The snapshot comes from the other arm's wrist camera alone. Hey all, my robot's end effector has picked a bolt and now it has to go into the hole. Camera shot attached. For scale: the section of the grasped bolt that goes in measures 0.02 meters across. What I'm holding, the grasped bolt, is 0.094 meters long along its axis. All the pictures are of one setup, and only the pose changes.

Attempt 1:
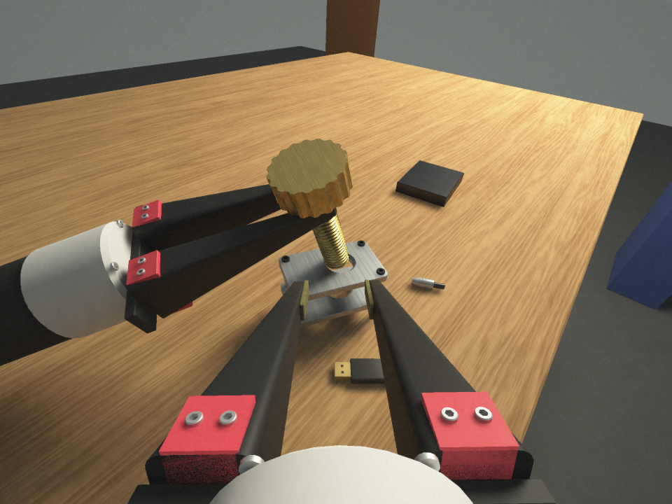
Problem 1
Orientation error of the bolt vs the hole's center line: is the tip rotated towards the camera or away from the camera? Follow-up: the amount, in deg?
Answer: Away, 13.8 deg

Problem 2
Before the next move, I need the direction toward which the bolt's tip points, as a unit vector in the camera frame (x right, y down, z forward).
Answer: [0.19, 0.59, 0.78]

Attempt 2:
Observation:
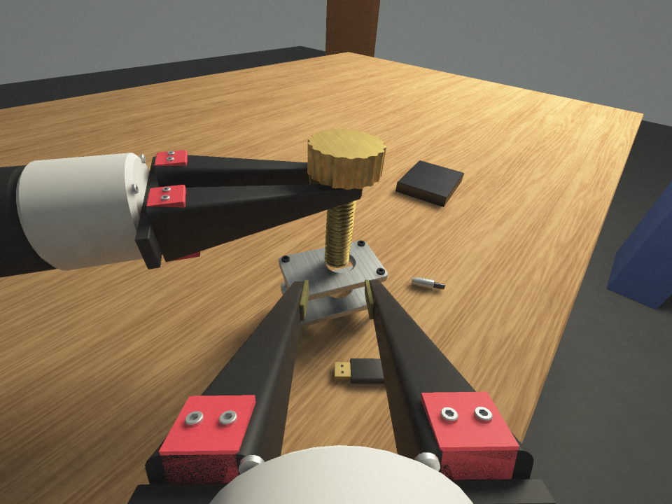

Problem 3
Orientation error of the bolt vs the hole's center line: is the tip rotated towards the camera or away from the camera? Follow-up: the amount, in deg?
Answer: Towards, 1.1 deg

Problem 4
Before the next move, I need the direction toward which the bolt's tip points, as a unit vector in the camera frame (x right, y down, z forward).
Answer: [-0.07, 0.78, 0.63]

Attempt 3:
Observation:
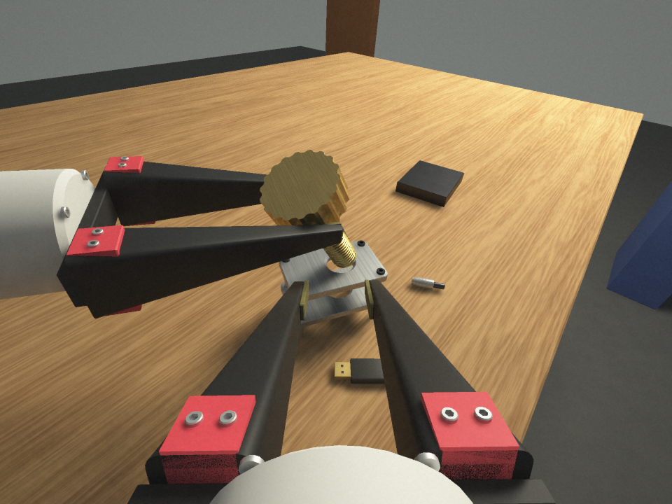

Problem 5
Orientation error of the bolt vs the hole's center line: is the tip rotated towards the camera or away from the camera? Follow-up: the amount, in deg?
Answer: Away, 23.9 deg

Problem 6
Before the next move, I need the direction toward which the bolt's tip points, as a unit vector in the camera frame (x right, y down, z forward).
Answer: [0.29, 0.45, 0.85]

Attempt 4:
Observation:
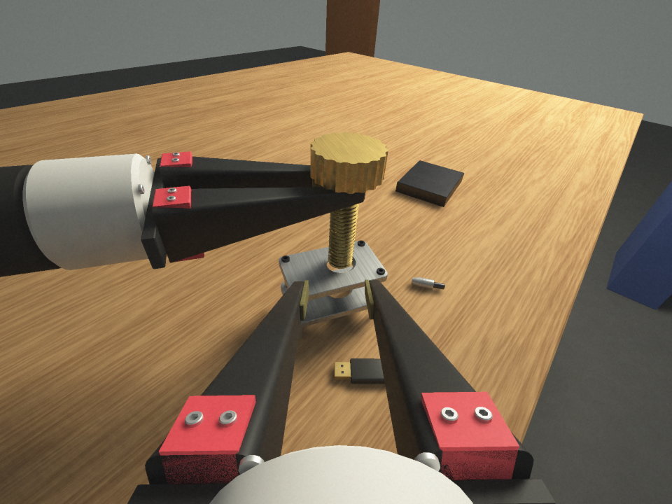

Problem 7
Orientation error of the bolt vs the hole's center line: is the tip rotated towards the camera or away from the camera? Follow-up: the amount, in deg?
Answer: 0.0 deg

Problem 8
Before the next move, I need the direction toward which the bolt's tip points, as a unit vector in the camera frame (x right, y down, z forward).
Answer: [-0.05, 0.76, 0.64]

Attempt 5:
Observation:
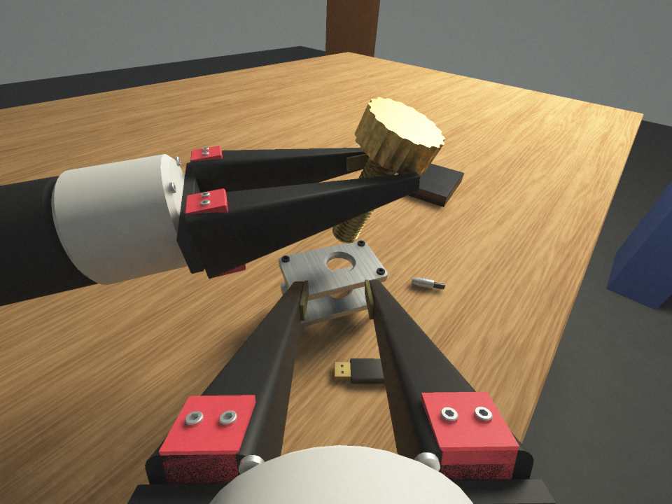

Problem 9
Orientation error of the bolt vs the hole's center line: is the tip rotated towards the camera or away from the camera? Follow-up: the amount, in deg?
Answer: Away, 5.8 deg

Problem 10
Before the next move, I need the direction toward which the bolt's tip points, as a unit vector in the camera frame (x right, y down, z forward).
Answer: [-0.36, 0.63, 0.68]

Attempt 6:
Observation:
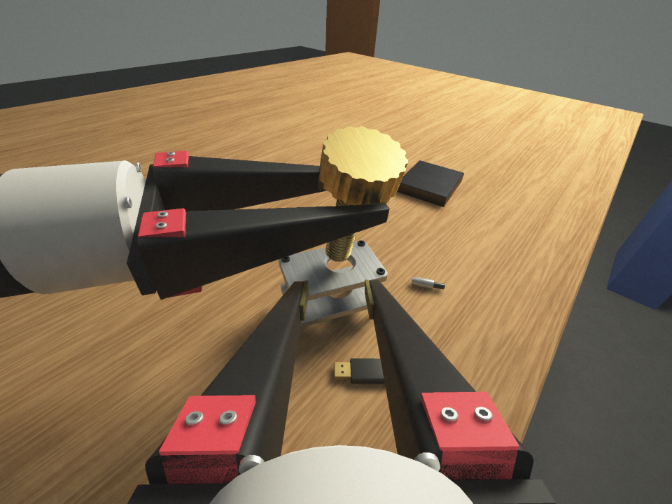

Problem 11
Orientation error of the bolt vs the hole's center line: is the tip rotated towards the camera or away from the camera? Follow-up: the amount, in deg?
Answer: Away, 13.1 deg

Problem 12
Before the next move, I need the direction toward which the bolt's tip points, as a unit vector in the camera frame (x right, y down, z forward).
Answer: [-0.16, 0.59, 0.79]

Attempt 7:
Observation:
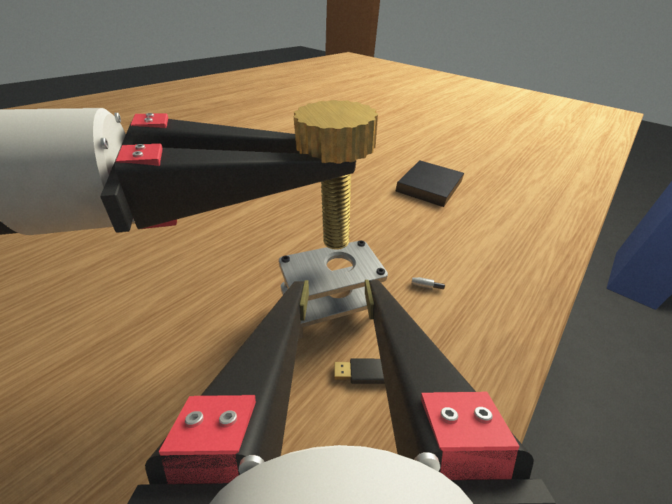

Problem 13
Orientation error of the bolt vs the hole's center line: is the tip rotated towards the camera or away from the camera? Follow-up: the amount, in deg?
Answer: Away, 1.0 deg

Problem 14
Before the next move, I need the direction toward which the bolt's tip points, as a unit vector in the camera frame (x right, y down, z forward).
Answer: [0.00, 0.76, 0.65]

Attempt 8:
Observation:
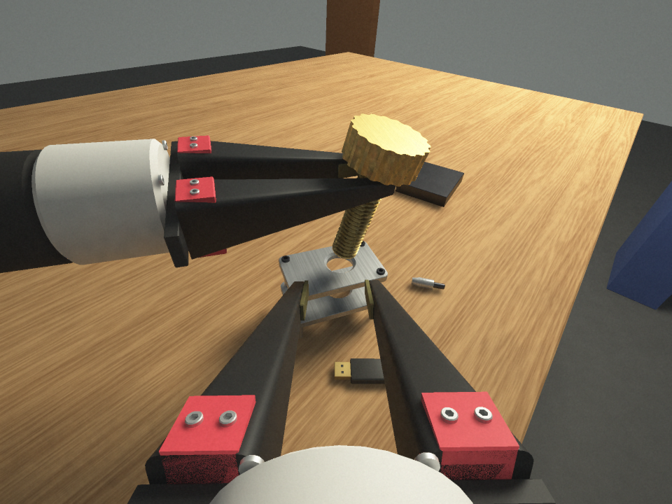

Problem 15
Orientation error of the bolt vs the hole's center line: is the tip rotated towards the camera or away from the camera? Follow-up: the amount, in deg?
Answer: Away, 2.5 deg

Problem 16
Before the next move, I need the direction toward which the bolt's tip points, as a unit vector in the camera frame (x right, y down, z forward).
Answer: [-0.27, 0.70, 0.66]
